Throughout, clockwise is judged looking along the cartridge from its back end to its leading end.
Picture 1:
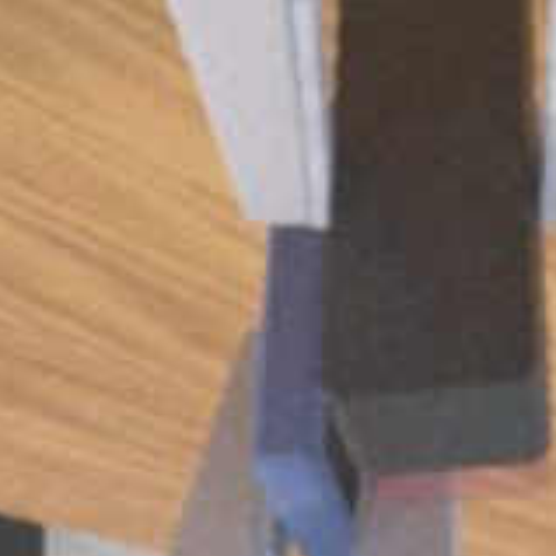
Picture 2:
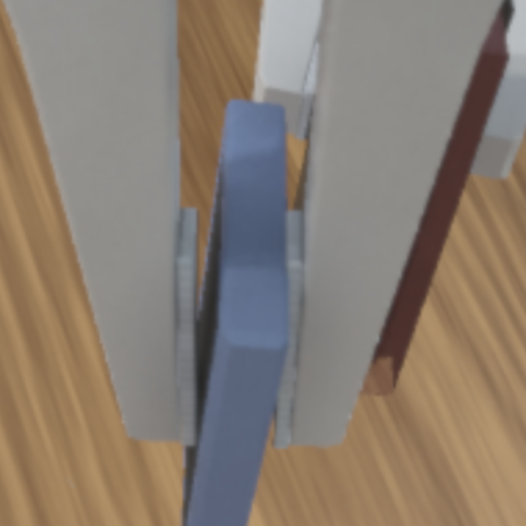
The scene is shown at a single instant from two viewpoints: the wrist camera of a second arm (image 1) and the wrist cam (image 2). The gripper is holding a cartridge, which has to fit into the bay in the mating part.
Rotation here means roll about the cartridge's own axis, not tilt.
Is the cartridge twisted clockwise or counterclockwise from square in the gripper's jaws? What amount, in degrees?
Clockwise, 5.8°

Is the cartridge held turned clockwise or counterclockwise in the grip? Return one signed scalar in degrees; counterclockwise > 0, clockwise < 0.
-5.8

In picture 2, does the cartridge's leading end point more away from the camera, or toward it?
Away
